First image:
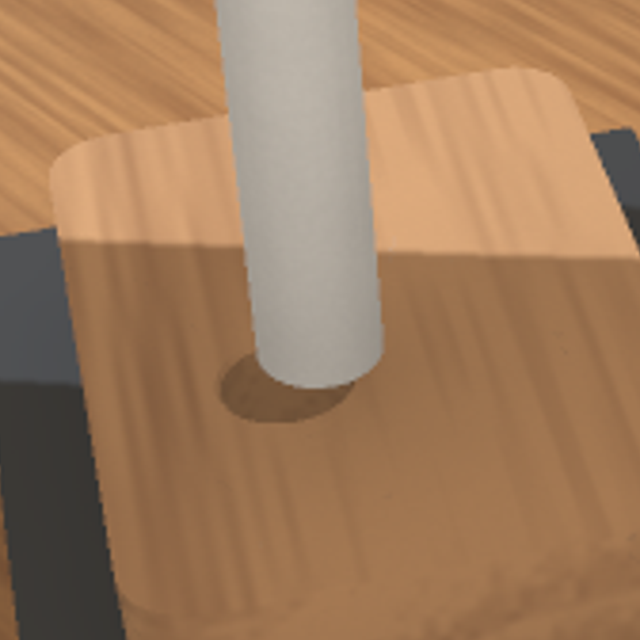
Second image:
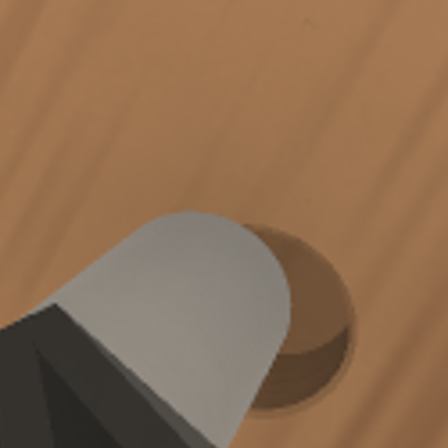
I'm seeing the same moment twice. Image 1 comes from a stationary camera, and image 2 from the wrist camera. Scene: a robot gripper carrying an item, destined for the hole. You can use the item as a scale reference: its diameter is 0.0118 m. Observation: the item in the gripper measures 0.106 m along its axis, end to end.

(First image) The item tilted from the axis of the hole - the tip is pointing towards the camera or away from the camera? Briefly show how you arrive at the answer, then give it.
Tip at x=320, y=348
30 mm back along its center line: x=292, y=75
If it were straight, that would be at x=282, y=70
The difference has a component of 5.3 px towards the camera
At about 6.14 px/mm, that's 5.3 / 6.14 = 0.9 mm
Its tail end leans asin(0.9 / 30) = 2° that way, so its tip points away from the camera
Answer: away

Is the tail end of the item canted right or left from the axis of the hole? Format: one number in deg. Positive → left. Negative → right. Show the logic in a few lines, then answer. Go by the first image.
Tip at x=320, y=348
30 mm back along its center line: x=292, y=75
If it were straight, that would be at x=282, y=70
The difference has a component of 9.9 px right
At about 11.65 px/mm, that's 9.9 / 11.65 = 0.8 mm
Its tail end leans asin(0.8 / 30) = 2° that way, so its tip points left
Answer: -2
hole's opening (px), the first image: x=285, y=379
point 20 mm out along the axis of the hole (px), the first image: x=259, y=201
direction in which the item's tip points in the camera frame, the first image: [0.03, 0.74, 0.67]
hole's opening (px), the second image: x=250, y=321
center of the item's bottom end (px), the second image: x=196, y=299
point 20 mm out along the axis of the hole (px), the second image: x=209, y=403
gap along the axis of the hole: 3.1 mm
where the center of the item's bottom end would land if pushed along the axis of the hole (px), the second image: x=203, y=289
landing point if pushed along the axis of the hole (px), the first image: x=323, y=374
